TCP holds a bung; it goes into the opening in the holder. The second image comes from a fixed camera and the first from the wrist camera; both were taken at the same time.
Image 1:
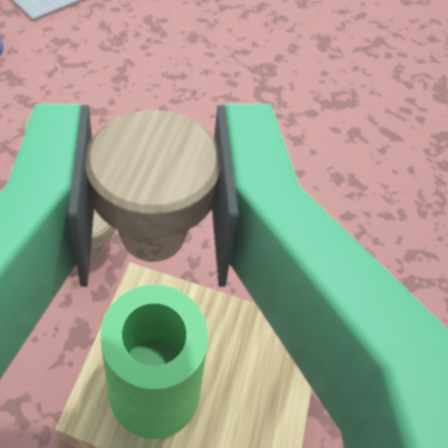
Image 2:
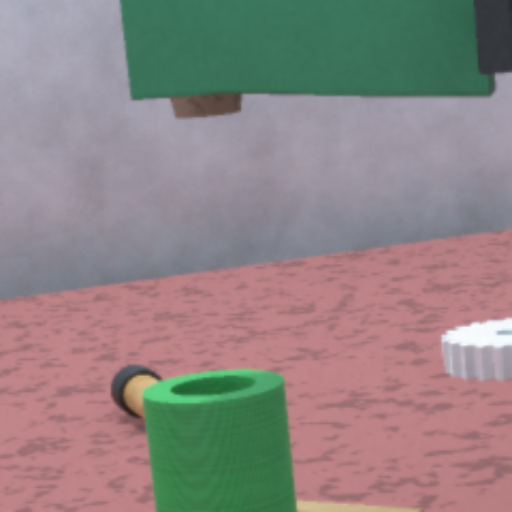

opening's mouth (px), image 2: (213, 385)
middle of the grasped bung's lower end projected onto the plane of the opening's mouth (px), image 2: (236, 384)
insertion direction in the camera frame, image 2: [0.09, 0.96, 0.25]

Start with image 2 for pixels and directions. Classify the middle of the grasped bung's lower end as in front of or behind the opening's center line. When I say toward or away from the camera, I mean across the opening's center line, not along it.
in front

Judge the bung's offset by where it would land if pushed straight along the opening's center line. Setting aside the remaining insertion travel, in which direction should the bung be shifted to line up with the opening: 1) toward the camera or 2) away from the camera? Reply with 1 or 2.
2
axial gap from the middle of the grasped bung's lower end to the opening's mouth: 56.6 mm
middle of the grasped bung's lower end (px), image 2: (208, 114)
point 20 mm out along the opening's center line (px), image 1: (154, 298)
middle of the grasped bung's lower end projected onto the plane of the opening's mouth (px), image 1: (153, 351)
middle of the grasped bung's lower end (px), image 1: (153, 233)
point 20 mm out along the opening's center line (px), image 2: (203, 292)

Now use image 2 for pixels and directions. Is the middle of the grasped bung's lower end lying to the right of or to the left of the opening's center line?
right

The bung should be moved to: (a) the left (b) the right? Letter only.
a
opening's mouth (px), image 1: (154, 333)
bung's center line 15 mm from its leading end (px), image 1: (153, 188)
